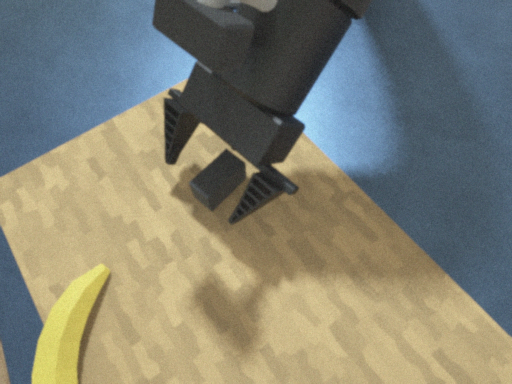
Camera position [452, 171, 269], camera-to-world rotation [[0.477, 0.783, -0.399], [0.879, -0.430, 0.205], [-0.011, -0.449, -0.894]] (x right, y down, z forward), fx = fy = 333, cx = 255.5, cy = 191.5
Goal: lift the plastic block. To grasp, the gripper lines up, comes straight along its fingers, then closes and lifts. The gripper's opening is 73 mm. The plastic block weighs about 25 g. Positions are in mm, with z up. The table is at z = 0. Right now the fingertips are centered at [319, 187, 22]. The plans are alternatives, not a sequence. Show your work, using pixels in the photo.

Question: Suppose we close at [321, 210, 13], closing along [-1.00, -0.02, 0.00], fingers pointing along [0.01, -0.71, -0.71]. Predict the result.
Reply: Open fingertips: [208, 156] and [247, 220]
Their height above the table: 13 mm
Way in: clear.
The fingers overlap it by 24 mm from their tips.
Width at the pads: 23 mm
Once gripped, the pads press on it head-on.
Weight: about 25 g
Center of mass: [219, 180]
The pads can hold that.
Answer: It's held firmly, and lifts cleanly.

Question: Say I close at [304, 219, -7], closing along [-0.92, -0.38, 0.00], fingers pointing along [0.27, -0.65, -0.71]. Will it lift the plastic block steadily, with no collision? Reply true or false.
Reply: Open fingertips: [202, 158] and [260, 200]
Their height above the table: -7 mm
Way in: a finger hits the table at [207, 143].
Answer: false

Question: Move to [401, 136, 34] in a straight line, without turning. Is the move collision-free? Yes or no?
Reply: Path of the gripper's tip: [199, 191] to [178, 312]
Height above the table: 22 mm to 34 mm
Nothing is in the way.
Answer: Yes

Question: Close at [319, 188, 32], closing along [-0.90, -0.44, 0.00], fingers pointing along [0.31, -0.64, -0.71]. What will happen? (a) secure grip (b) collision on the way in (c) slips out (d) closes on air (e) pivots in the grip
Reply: Open fingertips: [165, 162] and [235, 209]
Their height above the table: 32 mm
Way in: clear.
Between the pads: nothing. They close 3 mm short of it.
Answer: d

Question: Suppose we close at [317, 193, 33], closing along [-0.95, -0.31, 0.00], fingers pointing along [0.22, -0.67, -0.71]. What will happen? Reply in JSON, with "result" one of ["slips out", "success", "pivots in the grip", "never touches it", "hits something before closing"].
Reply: Open fingertips: [174, 154] and [235, 209]
Their height above the table: 33 mm
Way in: clear.
Between the pads: nothing. They close 4 mm short of it.
Answer: {"result": "never touches it"}
